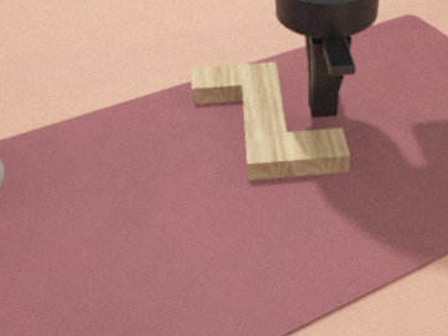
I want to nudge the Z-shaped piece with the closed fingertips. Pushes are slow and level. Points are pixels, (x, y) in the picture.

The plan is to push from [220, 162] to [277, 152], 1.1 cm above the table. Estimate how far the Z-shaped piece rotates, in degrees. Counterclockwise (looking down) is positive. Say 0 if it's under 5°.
19
